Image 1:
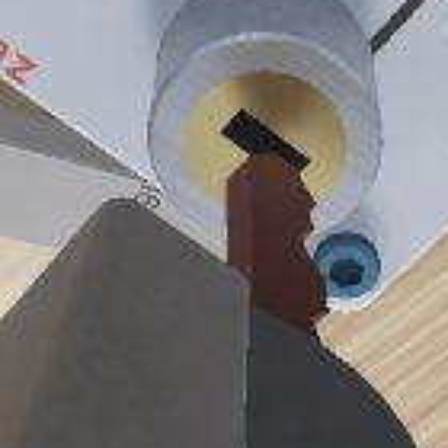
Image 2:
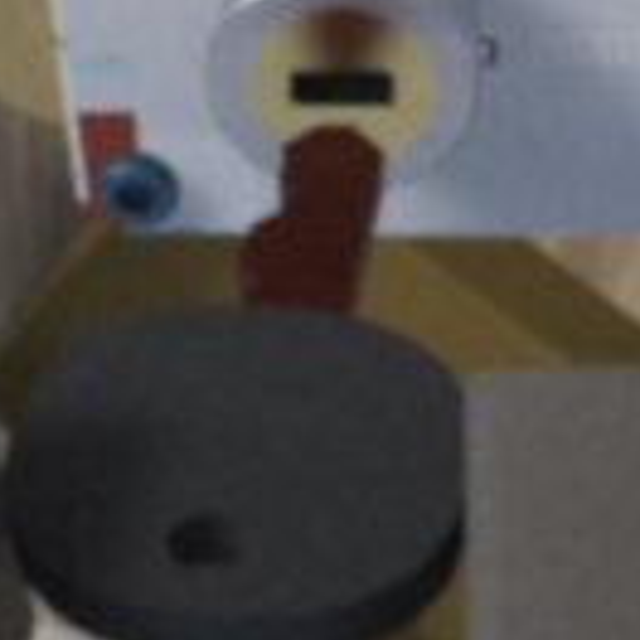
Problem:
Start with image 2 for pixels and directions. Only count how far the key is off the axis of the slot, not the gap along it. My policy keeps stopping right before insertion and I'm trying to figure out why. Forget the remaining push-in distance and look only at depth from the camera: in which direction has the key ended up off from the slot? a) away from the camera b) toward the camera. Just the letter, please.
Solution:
a
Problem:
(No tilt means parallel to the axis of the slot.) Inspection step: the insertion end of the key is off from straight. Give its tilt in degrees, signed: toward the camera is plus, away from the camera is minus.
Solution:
-3.1°
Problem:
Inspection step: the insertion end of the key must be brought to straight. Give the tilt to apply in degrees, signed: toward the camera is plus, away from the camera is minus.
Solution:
3.1°
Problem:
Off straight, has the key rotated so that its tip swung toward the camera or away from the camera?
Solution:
Away from the camera
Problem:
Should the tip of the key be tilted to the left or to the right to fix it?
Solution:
The tip should be tilted to the left.
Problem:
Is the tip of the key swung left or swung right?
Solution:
It's swung right.
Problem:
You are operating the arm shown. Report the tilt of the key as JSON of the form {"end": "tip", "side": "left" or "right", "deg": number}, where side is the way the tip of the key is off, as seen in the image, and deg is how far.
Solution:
{"end": "tip", "side": "right", "deg": 5.8}
